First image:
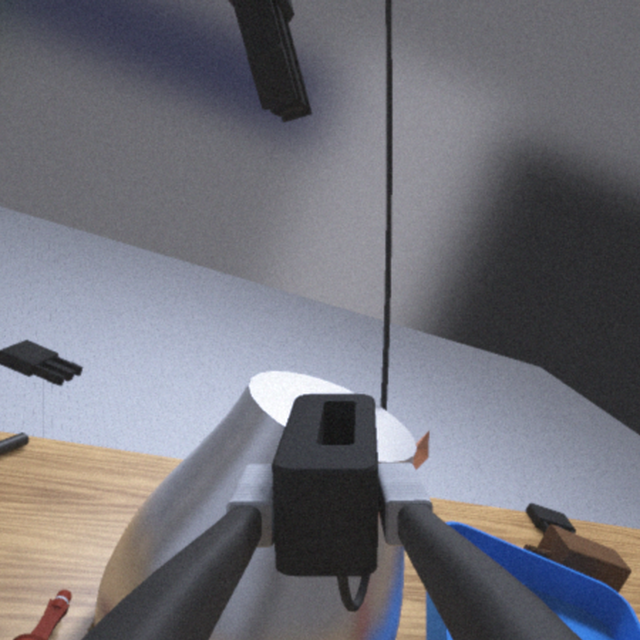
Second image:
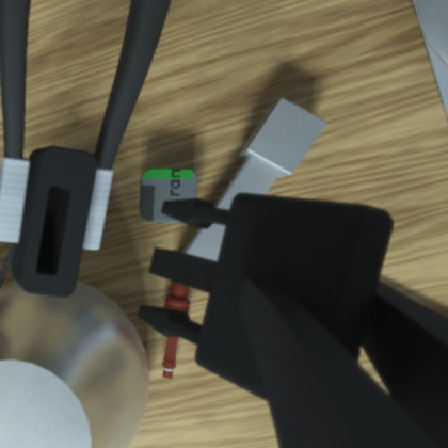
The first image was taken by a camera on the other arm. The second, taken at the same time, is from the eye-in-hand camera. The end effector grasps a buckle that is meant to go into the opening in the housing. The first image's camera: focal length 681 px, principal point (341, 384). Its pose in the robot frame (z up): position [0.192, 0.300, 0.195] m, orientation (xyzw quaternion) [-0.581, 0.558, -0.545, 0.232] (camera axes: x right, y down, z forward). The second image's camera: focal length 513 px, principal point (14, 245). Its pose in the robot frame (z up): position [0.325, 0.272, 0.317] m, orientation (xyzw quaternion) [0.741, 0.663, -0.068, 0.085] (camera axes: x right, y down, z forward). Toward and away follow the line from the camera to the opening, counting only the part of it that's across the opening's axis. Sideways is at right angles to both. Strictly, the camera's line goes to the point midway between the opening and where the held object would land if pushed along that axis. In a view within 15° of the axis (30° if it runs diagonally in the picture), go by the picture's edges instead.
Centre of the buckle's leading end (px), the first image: (289, 111)
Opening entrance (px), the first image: (337, 420)
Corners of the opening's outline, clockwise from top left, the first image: (324, 400), (356, 401), (354, 445), (315, 444)
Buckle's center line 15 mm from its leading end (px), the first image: (267, 30)
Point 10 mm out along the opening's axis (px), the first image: (337, 377)
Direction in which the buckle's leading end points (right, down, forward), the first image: [0.26, 0.93, 0.25]
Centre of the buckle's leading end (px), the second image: (161, 261)
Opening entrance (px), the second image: (53, 231)
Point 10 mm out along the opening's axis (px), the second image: (60, 235)
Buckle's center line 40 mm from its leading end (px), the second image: (334, 313)
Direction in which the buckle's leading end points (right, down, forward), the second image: [-0.41, -0.17, 0.90]
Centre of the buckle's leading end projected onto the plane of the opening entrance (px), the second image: (79, 229)
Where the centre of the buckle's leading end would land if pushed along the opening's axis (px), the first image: (297, 423)
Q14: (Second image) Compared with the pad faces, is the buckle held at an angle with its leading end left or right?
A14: Left
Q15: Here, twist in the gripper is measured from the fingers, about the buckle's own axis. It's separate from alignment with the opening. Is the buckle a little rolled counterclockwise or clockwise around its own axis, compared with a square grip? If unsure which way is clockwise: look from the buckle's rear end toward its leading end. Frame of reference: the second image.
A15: Clockwise
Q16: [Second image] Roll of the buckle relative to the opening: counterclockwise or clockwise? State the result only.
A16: Clockwise
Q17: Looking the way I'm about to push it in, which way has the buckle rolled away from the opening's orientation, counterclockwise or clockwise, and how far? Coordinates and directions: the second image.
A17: Clockwise, 2°.
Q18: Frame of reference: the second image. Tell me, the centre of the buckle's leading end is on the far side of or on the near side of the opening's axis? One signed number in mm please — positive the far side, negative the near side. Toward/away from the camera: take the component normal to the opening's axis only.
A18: 8
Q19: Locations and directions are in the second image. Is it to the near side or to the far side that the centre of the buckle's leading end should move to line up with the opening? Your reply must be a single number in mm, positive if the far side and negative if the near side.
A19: -8
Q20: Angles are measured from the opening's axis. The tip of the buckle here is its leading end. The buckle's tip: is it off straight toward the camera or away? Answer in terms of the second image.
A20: Toward, by 14°.
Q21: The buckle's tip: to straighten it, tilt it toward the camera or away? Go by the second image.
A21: Away, by 14°.
